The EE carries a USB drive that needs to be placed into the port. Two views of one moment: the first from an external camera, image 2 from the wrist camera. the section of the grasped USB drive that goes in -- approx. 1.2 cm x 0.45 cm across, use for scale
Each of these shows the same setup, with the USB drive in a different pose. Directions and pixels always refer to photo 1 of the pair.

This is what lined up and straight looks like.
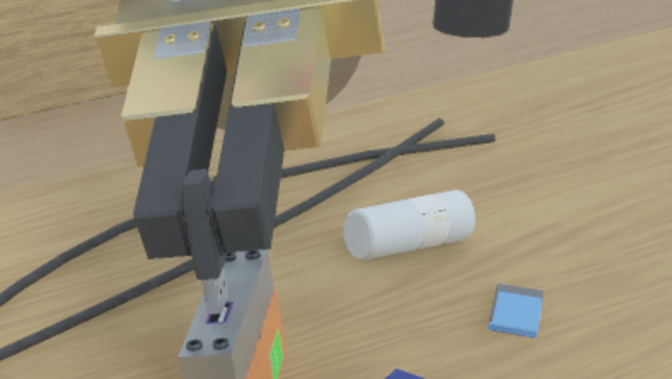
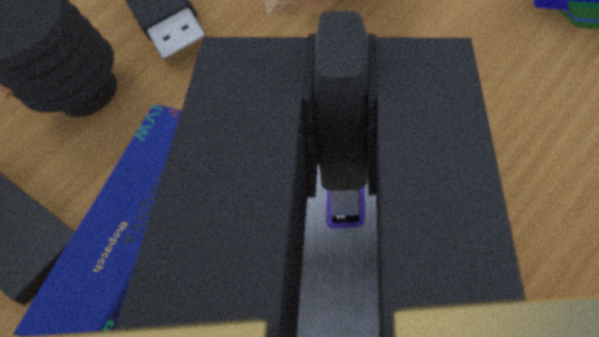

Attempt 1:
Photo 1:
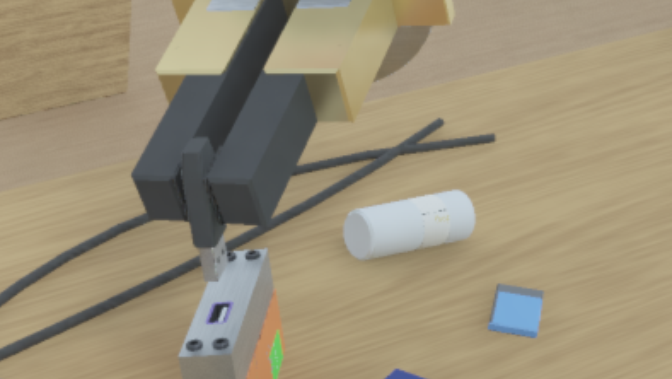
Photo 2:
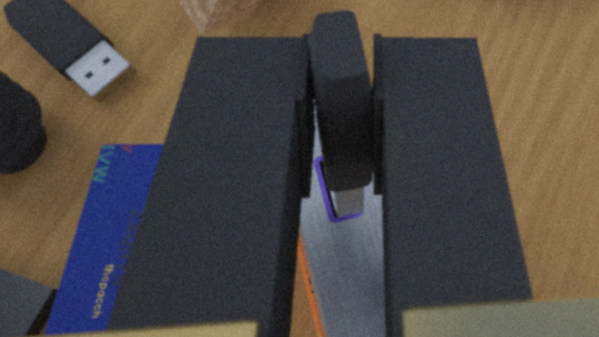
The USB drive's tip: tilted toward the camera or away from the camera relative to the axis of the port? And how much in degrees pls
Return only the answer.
3° away
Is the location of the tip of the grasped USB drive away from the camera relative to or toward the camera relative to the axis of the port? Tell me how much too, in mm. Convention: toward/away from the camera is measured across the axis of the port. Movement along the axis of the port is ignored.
4.6 mm away
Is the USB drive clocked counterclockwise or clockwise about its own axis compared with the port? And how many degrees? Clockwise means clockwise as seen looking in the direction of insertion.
5° clockwise

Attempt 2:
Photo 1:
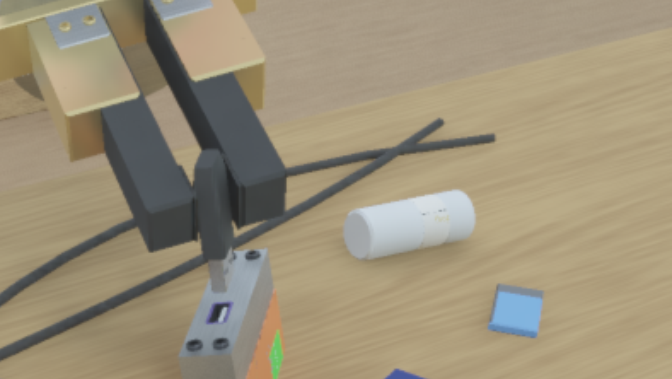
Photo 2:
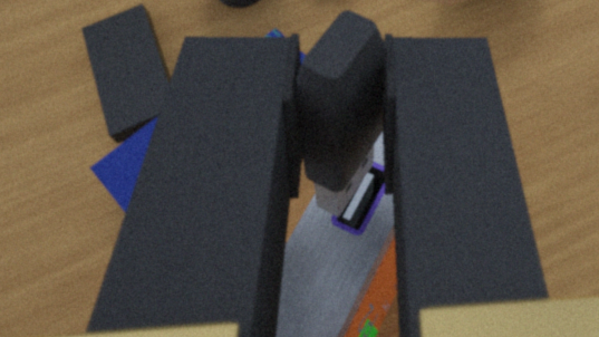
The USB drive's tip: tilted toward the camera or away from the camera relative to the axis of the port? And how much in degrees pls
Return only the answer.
7° away
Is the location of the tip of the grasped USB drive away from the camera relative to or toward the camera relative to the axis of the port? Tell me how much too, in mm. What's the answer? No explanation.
1.1 mm away
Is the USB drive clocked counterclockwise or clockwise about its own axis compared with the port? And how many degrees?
3° clockwise
